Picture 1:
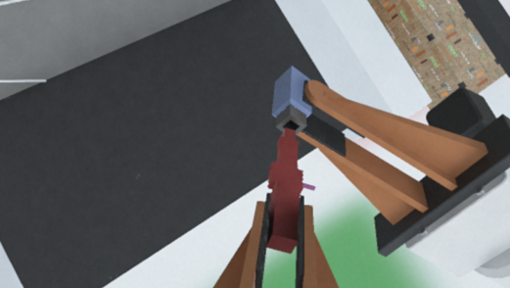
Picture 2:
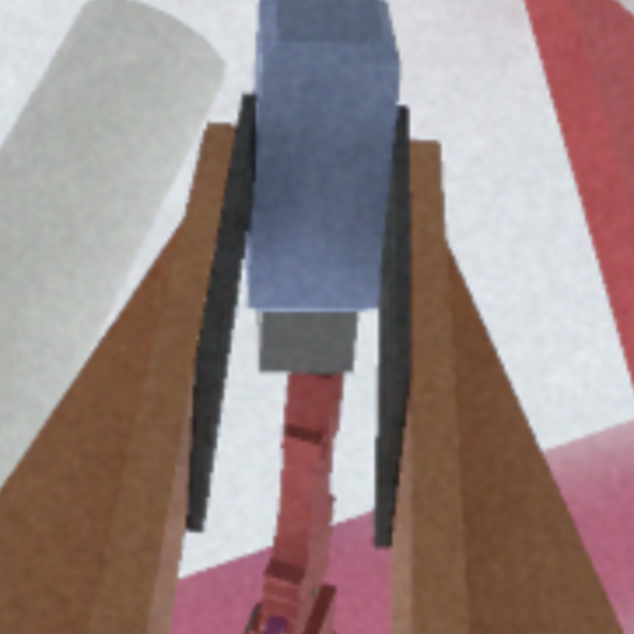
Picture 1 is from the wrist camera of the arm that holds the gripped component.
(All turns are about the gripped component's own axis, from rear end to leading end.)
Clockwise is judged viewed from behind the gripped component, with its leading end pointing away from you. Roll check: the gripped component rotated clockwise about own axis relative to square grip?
yes

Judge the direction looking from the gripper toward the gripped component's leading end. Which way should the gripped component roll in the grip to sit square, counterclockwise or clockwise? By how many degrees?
16° counterclockwise

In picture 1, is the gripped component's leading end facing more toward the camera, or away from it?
away

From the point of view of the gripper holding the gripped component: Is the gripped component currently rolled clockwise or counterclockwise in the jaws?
clockwise

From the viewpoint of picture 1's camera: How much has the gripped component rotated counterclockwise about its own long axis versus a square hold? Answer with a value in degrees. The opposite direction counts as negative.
-16
